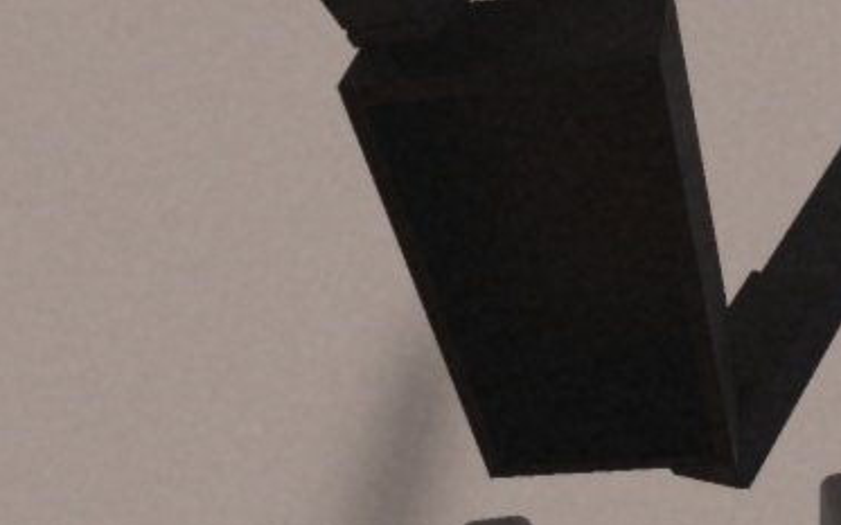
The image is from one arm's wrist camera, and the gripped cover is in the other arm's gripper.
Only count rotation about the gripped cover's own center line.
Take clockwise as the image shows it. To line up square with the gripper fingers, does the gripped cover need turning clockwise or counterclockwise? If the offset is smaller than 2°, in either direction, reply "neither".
Counterclockwise
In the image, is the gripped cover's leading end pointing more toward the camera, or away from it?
Toward
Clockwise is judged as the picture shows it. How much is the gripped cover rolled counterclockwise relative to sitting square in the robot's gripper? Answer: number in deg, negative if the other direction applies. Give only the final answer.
-18
